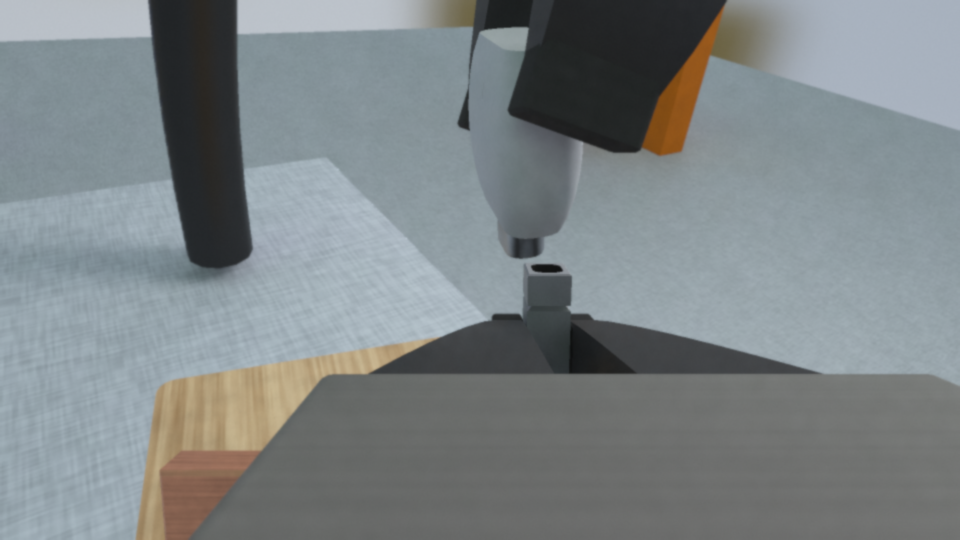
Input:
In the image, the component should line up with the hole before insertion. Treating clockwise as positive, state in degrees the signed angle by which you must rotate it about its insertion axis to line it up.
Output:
+12°
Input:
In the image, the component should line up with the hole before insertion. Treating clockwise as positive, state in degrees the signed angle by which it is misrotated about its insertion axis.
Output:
-12°
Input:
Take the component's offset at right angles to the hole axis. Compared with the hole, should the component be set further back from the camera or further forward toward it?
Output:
Further back
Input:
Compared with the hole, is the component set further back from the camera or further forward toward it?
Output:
Further forward
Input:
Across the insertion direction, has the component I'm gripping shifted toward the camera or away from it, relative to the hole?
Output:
It has shifted toward the camera.
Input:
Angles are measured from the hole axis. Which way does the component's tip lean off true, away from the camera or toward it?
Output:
Away
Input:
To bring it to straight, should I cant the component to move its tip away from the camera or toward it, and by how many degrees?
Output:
Tip toward the camera, 19°
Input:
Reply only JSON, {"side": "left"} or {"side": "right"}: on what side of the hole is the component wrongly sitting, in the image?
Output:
{"side": "left"}
